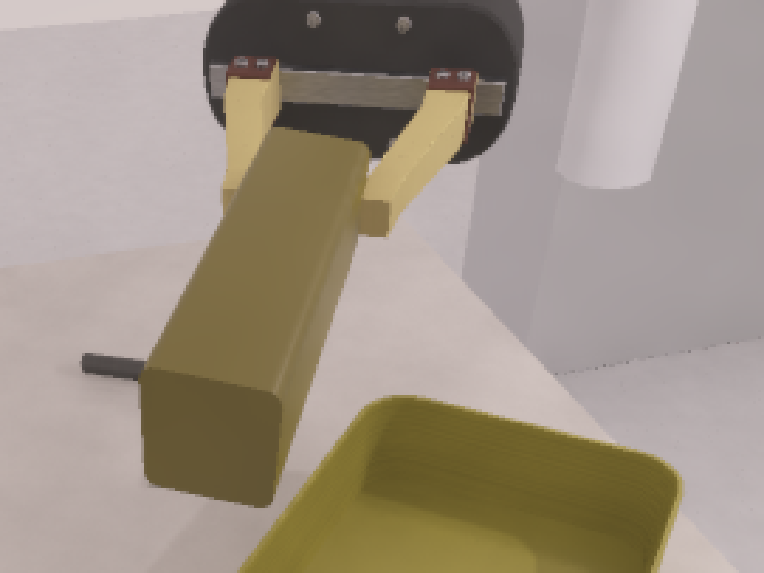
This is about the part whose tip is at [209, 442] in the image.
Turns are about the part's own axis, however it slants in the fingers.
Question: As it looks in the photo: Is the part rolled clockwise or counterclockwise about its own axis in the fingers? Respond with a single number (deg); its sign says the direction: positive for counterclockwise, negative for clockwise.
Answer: -6
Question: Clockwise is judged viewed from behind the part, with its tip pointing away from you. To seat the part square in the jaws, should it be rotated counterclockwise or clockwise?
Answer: clockwise
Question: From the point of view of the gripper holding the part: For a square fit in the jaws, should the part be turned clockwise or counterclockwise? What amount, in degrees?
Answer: clockwise, 6°
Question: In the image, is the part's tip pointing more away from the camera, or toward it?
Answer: toward
